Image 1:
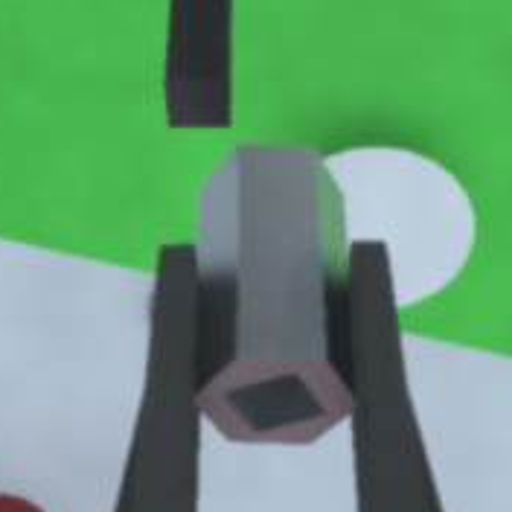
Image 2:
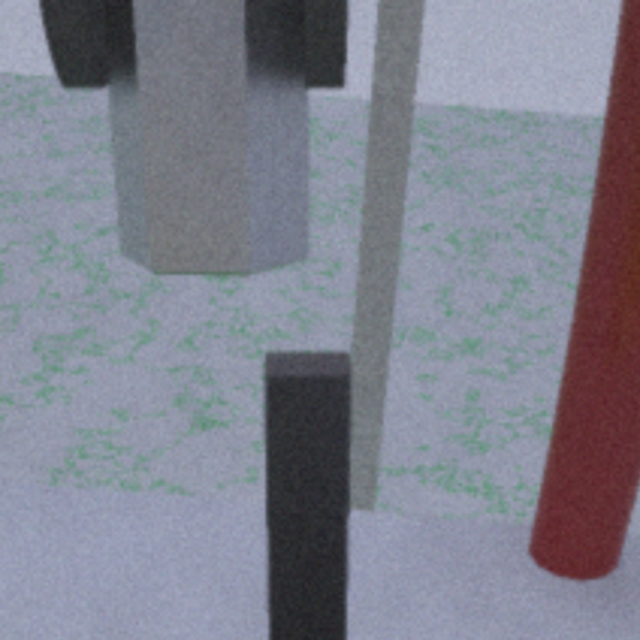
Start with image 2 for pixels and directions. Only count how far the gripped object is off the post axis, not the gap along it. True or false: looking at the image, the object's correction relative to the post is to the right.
True
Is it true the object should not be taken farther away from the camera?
Yes
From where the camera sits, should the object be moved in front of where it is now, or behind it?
in front
